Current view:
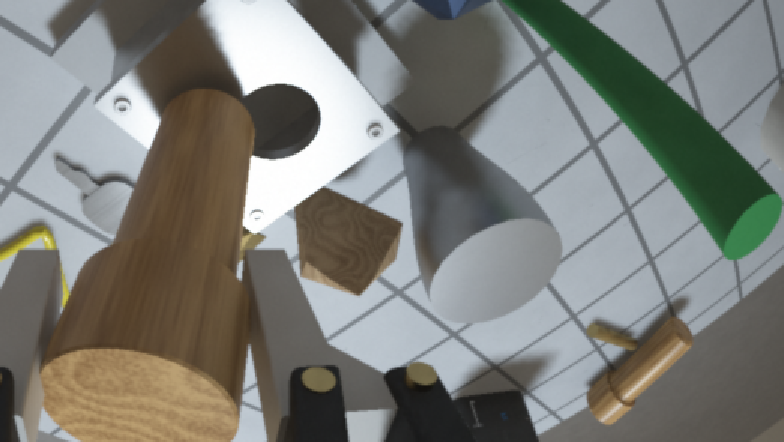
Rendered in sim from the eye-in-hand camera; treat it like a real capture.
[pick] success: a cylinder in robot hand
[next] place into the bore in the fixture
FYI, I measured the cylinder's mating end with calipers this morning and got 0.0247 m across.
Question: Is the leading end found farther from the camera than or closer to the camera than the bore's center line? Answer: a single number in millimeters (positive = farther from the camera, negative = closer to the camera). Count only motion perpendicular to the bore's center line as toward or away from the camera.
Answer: -6

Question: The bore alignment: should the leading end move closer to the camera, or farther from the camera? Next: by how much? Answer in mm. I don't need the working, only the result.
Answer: 6 mm farther

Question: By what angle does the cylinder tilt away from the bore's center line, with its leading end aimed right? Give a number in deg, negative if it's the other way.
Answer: 10

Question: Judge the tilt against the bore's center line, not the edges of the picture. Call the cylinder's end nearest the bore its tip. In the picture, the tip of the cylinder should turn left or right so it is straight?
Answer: left

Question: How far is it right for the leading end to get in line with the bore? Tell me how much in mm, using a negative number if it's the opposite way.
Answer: 18
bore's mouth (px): (276, 123)

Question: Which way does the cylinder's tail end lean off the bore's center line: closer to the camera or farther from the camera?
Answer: closer

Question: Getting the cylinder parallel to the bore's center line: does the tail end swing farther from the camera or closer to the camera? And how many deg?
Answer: 6° farther
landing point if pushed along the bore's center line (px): (206, 119)
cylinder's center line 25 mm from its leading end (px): (194, 180)
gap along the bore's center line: 4 mm
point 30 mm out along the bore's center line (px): (296, 192)
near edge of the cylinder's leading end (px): (199, 92)
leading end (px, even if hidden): (207, 127)
